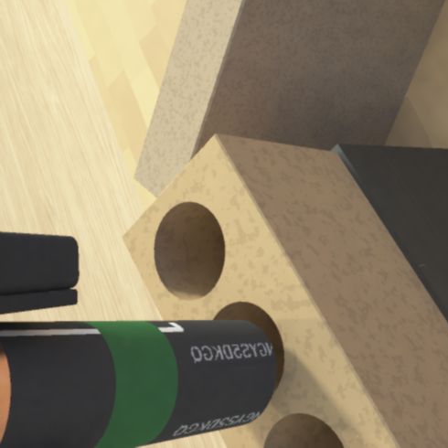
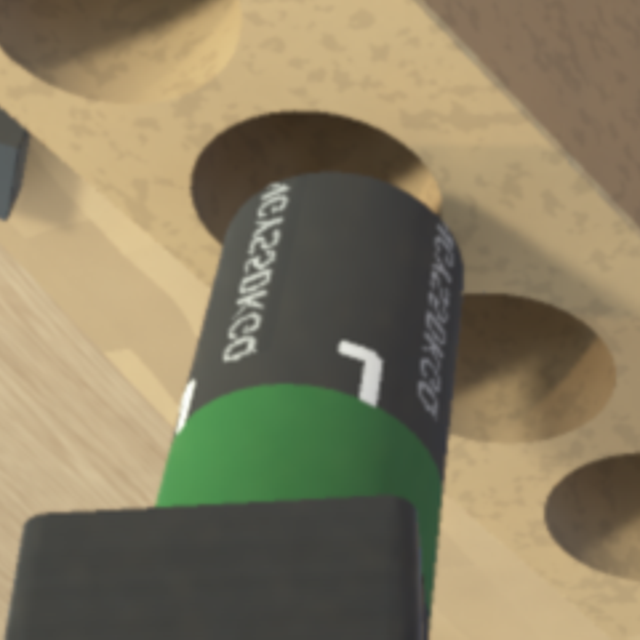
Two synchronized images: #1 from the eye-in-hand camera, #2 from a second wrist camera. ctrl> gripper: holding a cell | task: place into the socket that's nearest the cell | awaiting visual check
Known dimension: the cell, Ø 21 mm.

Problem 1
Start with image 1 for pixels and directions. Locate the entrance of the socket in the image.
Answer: [243, 354]
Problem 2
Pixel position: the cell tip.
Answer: [237, 372]
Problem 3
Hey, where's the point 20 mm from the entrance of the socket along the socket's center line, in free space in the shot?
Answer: [166, 373]
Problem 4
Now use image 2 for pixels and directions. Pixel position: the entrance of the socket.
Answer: [315, 201]
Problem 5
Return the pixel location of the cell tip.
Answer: [343, 264]
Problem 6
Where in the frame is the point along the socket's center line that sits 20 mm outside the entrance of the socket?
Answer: [283, 387]
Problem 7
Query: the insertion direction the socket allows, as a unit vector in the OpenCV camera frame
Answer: [0.11, -0.62, 0.77]
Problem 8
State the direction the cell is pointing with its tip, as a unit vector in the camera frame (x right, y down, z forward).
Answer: [0.12, -0.52, 0.85]
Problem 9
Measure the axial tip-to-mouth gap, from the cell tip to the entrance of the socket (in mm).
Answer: 5
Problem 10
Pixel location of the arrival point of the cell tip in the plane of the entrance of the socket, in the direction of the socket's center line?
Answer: [349, 223]
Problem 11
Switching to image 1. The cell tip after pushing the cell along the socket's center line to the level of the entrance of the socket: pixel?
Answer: [253, 367]
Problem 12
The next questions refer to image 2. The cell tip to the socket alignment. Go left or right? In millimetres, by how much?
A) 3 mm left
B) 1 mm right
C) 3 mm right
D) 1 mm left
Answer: A
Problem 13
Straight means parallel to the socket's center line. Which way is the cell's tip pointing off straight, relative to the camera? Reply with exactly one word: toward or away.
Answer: away
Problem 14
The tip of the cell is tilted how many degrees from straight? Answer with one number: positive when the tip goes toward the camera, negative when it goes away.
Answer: -7°
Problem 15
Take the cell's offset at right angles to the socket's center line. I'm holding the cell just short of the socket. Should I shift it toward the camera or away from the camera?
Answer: I should shift it toward the camera.
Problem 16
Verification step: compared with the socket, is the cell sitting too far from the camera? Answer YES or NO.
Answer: YES
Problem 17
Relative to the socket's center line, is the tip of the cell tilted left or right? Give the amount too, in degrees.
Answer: 1° right
